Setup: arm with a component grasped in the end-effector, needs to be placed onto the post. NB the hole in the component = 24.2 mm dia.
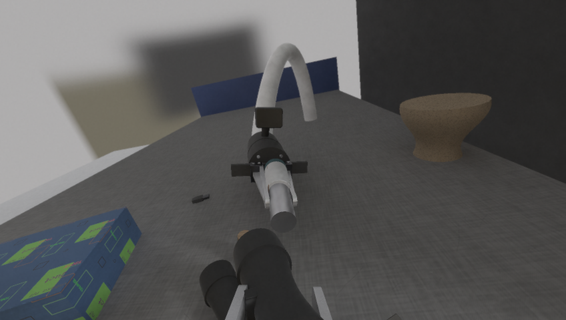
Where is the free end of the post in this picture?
(283, 222)
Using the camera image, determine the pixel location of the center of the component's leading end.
(257, 251)
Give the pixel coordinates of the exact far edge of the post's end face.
(284, 232)
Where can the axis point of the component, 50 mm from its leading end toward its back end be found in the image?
(278, 303)
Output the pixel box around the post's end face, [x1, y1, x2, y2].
[270, 211, 296, 232]
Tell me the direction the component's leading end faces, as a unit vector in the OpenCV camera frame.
[-0.32, -0.11, 0.94]
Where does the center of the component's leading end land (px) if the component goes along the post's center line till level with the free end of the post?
(258, 221)
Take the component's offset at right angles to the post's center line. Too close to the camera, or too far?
Too close.
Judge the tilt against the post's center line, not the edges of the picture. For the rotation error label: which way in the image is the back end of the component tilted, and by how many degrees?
Right, 14°
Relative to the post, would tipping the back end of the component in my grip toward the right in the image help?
No
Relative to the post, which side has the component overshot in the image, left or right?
Left
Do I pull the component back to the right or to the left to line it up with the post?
right
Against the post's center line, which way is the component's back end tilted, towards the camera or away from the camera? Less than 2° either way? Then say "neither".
towards
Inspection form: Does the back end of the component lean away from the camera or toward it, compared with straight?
The back end leans 14° toward the camera.
